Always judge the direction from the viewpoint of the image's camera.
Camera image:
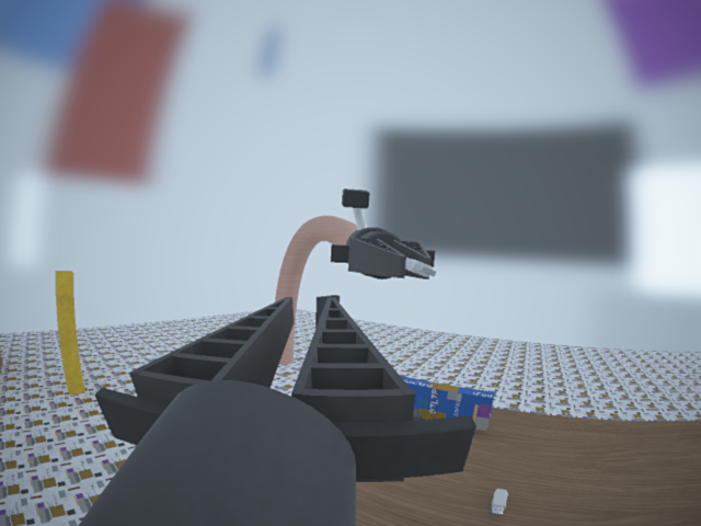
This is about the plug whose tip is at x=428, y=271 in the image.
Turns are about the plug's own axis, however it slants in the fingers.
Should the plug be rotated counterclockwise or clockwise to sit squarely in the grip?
counterclockwise
